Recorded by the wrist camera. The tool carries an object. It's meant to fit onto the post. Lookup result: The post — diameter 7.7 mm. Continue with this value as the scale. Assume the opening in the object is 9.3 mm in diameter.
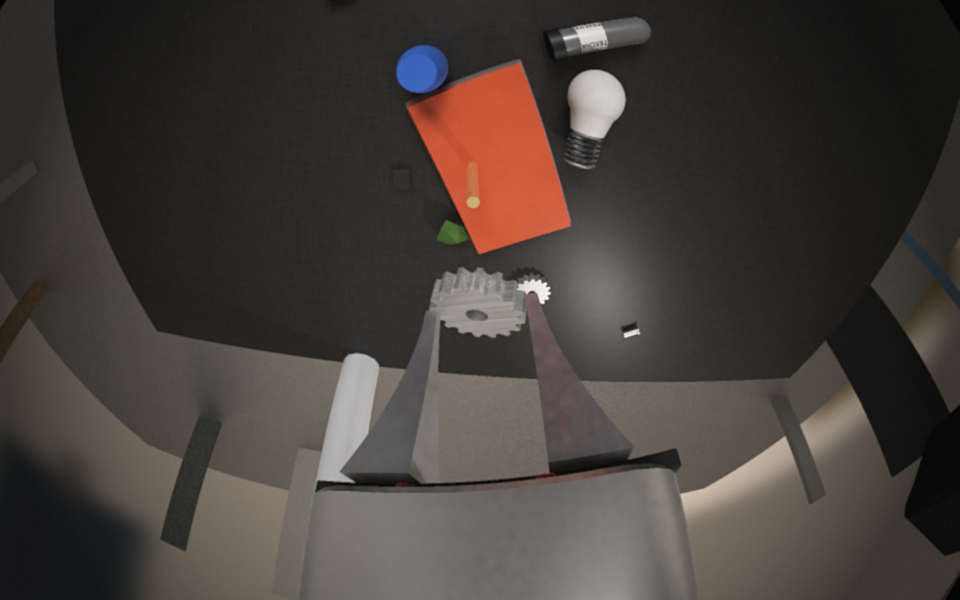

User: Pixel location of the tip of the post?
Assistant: (473, 202)
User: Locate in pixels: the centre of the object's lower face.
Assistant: (480, 296)
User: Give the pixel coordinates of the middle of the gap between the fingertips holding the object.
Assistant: (481, 304)
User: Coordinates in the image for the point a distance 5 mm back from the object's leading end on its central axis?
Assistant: (478, 306)
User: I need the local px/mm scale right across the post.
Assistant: 1.7
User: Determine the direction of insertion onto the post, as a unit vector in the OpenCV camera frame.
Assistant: [0.00, -0.70, 0.72]
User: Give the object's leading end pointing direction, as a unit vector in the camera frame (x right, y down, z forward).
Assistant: [0.17, -0.85, 0.50]
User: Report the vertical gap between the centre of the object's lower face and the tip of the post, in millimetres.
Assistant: 79.8
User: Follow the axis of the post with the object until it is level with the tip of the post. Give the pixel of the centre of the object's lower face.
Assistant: (477, 206)
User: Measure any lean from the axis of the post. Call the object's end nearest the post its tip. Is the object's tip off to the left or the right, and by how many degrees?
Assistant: The right, 11°
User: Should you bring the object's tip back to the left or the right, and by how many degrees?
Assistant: The left, 11°
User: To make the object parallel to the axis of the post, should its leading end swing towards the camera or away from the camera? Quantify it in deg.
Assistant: 15° away
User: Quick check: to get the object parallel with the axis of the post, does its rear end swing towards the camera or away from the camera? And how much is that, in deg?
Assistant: 15° towards
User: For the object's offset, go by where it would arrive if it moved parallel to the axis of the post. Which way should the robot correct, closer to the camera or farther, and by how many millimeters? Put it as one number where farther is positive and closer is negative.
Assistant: -2.6 mm
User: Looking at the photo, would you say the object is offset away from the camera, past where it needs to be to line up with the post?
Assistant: Yes
